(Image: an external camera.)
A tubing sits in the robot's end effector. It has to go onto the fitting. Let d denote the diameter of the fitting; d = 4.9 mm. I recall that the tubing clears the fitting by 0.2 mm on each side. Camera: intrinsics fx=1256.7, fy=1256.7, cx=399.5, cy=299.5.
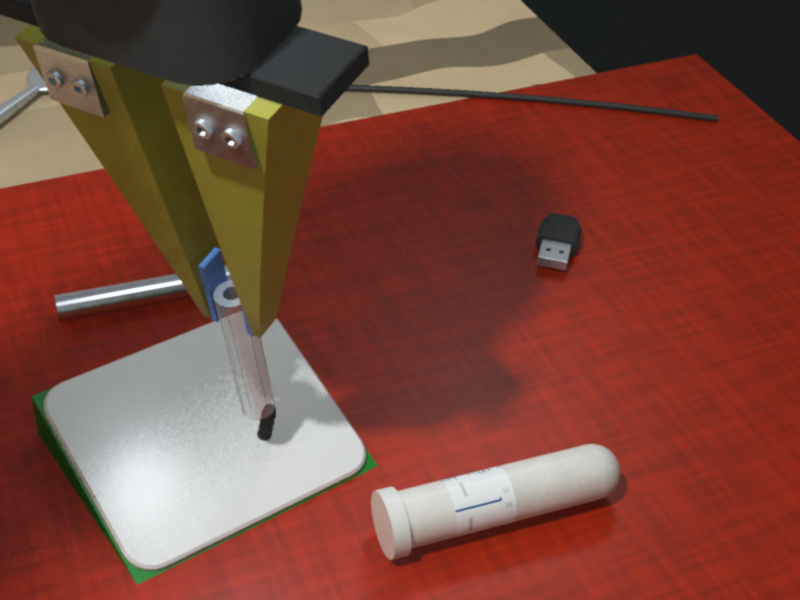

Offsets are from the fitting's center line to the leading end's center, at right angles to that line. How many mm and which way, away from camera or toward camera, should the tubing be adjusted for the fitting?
2.3 mm away from the camera.
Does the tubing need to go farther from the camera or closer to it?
Farther from the camera, by 2.3 mm.
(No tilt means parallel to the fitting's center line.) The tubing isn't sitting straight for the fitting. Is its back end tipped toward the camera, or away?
Away
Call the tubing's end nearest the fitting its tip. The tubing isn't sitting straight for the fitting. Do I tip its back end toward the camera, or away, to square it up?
Toward
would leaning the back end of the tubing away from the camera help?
no
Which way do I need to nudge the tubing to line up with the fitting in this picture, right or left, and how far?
Right, 3.6 mm
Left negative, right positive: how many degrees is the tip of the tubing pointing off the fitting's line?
15°
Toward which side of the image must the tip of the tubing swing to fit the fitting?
Left
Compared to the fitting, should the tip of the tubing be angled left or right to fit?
Left.
